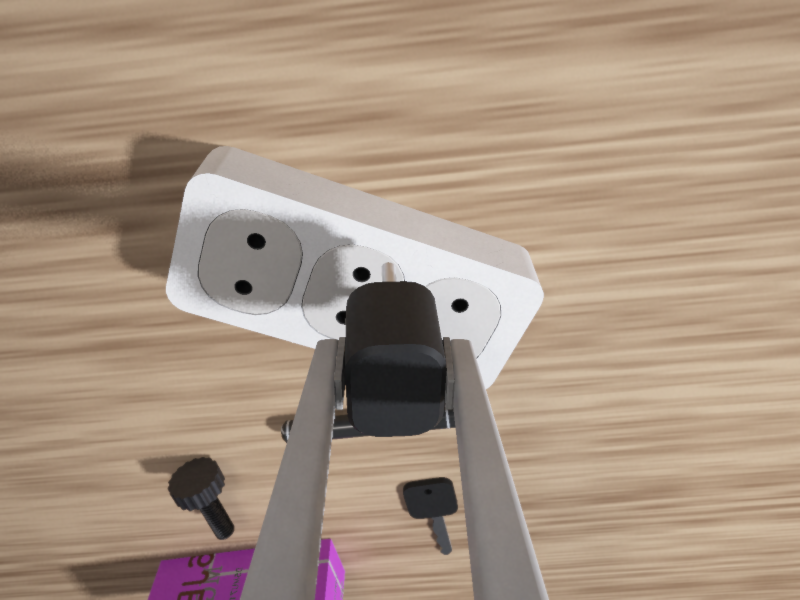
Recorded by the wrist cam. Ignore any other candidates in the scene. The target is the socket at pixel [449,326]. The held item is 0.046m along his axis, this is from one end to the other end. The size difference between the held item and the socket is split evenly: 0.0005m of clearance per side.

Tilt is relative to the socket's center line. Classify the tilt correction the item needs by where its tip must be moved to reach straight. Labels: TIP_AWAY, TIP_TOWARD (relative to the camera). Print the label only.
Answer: TIP_AWAY
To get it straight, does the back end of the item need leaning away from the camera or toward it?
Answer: Toward the camera
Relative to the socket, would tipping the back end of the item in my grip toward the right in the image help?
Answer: No
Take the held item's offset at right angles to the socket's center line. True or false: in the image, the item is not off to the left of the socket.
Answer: False
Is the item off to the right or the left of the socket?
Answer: It's off to the left.
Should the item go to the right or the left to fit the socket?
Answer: It should go to the right.
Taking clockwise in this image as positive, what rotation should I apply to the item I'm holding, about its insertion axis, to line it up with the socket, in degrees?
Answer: +20°
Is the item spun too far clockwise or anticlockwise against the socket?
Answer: anticlockwise
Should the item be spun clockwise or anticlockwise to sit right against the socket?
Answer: clockwise
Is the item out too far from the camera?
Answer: No
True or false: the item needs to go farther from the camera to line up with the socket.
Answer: True
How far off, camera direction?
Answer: 24.2 mm too close to the camera.
